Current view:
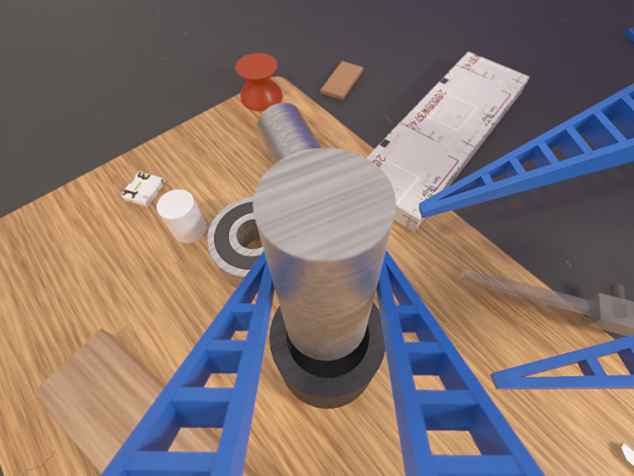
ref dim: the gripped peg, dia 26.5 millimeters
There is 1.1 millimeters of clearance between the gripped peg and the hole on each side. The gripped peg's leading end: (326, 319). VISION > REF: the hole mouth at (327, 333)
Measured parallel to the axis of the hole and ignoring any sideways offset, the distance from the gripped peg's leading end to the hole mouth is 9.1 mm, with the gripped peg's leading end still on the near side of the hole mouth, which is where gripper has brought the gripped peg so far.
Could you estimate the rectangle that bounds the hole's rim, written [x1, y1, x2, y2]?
[286, 294, 369, 377]
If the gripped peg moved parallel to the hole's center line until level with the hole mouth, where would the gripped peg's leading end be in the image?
(326, 327)
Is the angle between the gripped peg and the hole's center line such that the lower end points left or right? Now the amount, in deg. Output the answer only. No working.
Right, 1 degree
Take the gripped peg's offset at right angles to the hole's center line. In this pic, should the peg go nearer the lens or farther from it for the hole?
Nearer
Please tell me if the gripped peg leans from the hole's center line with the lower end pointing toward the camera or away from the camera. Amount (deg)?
Toward, 3 degrees
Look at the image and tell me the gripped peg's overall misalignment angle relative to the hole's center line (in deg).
3 degrees
